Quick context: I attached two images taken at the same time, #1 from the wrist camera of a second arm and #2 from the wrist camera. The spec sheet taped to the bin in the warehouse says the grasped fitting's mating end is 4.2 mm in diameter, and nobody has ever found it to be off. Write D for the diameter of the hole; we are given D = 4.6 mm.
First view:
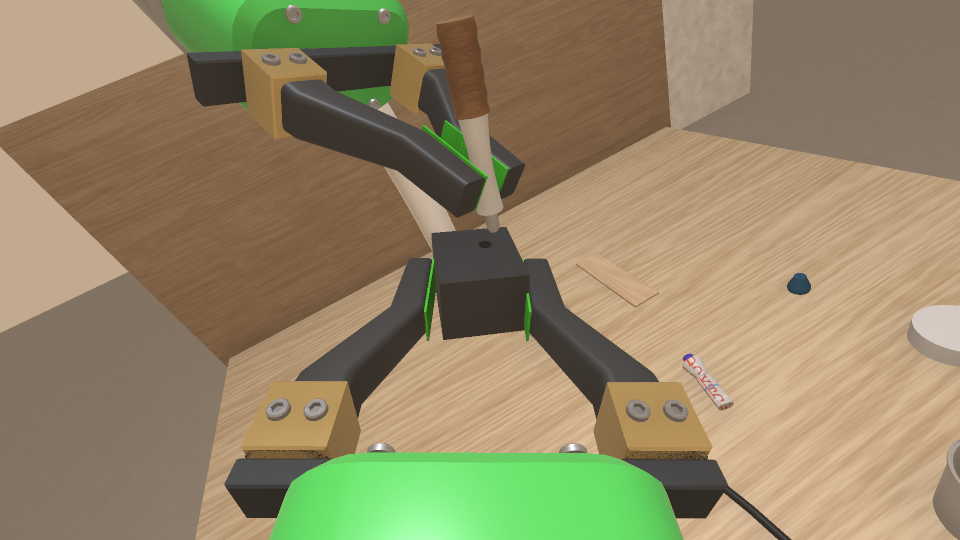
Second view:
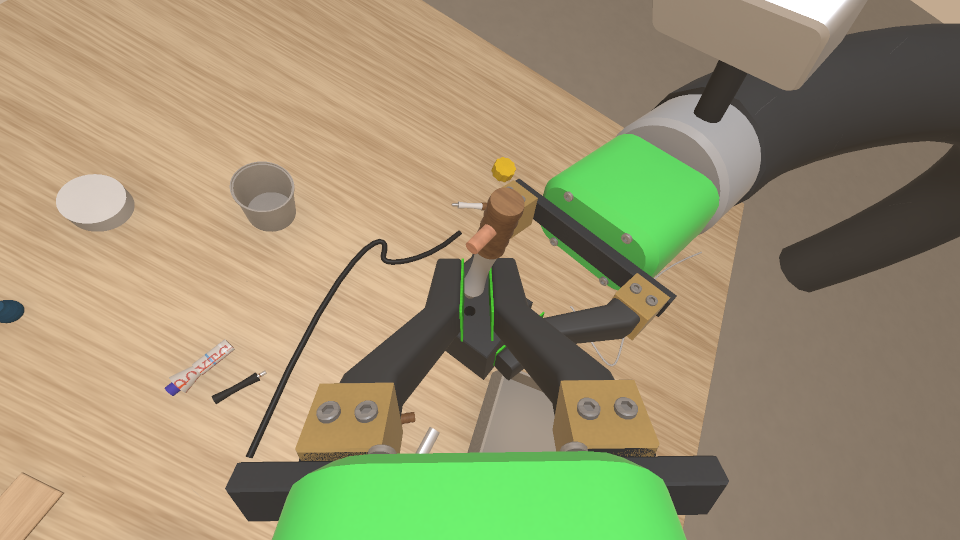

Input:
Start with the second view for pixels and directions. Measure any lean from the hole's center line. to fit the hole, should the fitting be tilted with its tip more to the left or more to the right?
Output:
right
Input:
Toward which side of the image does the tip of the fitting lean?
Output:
Left
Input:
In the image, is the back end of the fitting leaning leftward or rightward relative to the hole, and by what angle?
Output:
Rightward, 9°
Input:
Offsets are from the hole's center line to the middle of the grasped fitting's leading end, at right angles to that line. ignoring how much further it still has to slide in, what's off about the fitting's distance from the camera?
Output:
it's too far
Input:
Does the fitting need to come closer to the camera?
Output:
Yes.
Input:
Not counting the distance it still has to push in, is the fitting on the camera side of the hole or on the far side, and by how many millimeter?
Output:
On the far side, 3 mm.
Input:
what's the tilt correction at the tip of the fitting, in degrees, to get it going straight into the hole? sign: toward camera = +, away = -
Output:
+6°
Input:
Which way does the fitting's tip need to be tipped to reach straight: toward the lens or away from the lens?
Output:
Toward the lens, by 6°.
